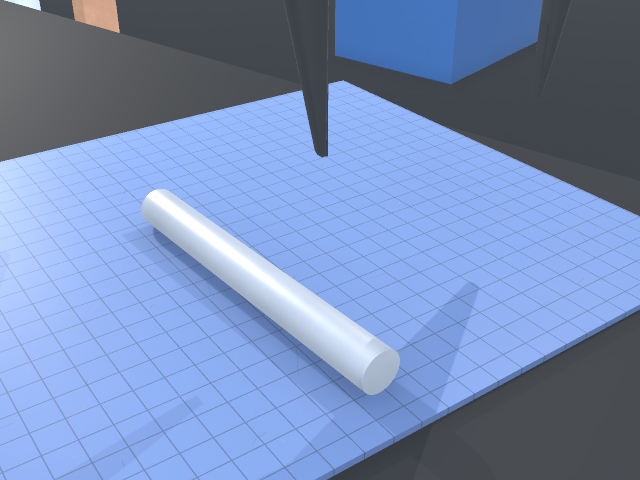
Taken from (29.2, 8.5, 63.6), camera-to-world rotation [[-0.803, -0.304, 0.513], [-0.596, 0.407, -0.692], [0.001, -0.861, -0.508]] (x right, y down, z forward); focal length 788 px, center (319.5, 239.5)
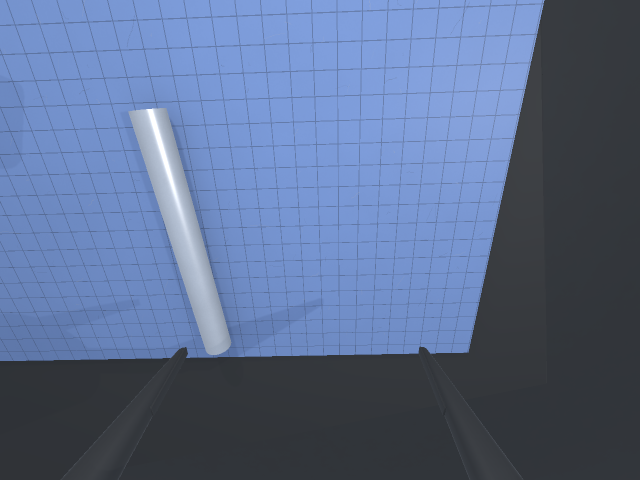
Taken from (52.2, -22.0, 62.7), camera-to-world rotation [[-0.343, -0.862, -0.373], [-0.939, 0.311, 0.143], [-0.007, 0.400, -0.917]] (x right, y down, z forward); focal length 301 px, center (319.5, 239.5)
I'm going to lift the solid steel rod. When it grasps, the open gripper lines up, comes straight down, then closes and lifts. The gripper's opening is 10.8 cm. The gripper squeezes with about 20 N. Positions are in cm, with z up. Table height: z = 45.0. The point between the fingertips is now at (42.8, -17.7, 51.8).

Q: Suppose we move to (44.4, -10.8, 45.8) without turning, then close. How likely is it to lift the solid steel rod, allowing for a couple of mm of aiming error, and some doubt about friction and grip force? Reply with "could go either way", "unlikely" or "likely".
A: likely

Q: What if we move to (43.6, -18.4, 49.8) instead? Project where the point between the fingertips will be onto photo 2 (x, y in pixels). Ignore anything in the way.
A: (313, 306)

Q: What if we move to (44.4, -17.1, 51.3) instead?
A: (280, 320)

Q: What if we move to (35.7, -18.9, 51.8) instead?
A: (371, 438)

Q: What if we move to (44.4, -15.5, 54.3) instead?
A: (231, 381)

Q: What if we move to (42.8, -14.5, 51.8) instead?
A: (241, 367)

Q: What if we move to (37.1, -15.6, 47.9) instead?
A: (308, 376)

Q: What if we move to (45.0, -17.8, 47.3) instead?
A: (295, 263)

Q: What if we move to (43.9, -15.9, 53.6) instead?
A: (249, 373)
